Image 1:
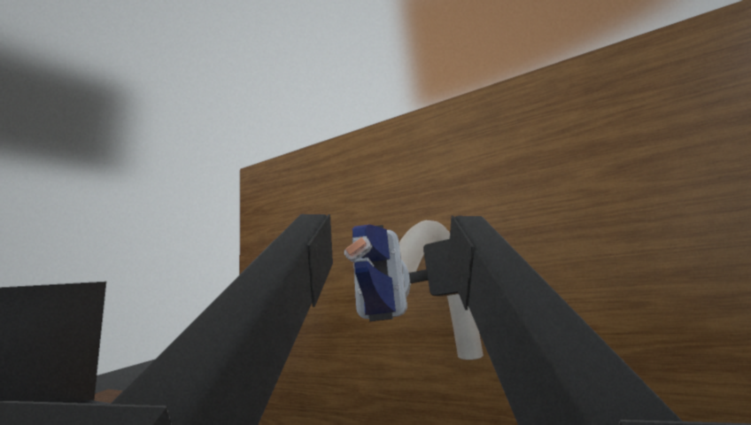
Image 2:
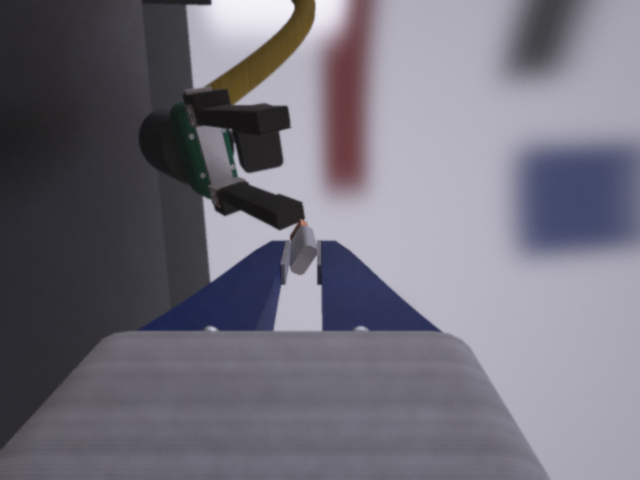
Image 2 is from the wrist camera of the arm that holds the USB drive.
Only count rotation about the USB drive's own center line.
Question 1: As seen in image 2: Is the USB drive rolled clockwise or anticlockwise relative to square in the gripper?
clockwise
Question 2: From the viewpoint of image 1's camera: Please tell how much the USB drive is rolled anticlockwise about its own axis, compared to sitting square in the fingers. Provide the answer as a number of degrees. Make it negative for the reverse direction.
32
